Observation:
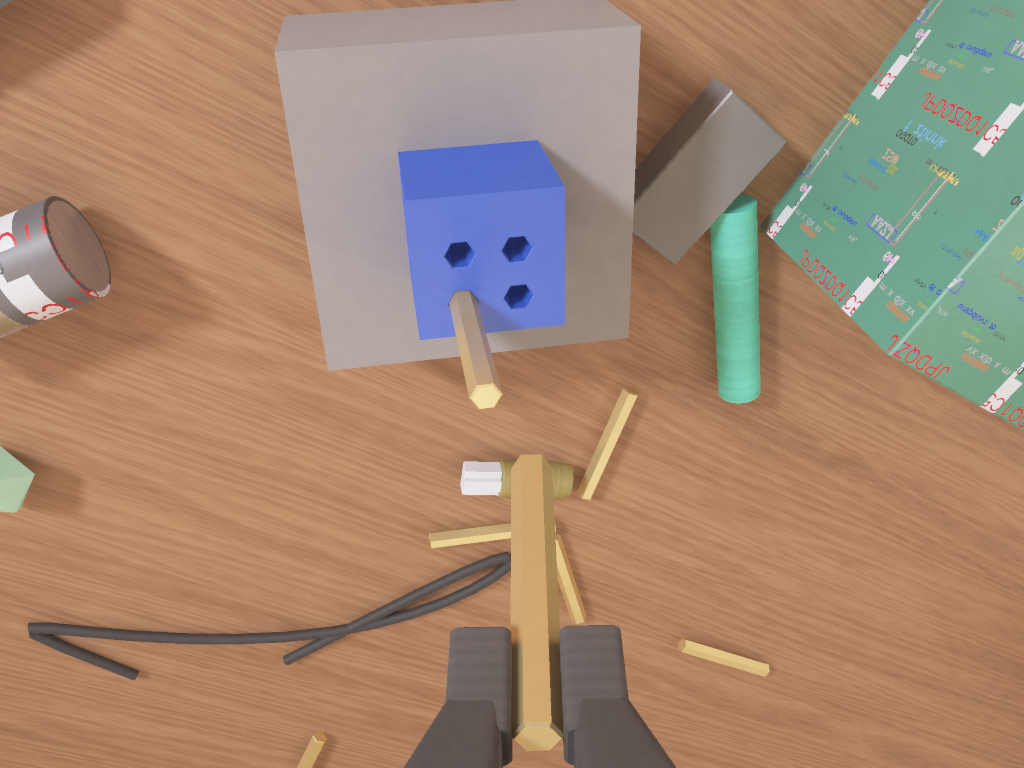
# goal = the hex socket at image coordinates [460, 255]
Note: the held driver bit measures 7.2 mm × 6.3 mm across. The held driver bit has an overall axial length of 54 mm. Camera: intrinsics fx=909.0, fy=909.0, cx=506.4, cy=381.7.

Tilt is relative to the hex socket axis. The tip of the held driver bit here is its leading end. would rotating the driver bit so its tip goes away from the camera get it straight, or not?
yes

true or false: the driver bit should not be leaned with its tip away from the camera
false

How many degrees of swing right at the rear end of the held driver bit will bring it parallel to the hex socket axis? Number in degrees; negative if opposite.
10

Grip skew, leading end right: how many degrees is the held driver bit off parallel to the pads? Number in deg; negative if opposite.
0

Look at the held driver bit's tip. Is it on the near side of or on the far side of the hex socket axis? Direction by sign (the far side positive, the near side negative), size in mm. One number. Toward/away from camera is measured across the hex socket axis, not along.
5.7

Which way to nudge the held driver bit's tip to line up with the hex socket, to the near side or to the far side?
Near side
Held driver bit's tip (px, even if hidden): (531, 466)
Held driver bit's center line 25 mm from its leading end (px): (534, 572)
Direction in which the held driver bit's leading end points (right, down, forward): [0.01, -0.59, 0.81]
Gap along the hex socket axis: 80.9 mm
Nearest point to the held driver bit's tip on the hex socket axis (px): (509, 445)
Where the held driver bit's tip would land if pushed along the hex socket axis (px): (476, 272)
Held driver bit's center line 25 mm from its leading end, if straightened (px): (559, 563)
